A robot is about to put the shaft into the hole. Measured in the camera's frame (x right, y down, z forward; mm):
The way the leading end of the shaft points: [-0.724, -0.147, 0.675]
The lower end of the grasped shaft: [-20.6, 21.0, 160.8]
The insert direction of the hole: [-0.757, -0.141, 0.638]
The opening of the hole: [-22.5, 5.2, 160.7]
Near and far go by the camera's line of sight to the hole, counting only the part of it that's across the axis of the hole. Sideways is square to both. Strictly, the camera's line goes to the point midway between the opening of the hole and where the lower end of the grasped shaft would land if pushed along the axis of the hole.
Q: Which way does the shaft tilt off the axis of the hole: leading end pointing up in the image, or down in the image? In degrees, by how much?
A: up, 1°
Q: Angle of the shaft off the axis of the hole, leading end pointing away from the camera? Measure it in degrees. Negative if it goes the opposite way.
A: +3
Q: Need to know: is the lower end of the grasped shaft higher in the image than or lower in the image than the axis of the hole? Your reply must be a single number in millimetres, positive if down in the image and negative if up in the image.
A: +14.6
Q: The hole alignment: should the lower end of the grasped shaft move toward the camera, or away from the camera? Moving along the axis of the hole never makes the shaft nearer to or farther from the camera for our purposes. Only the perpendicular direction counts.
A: toward
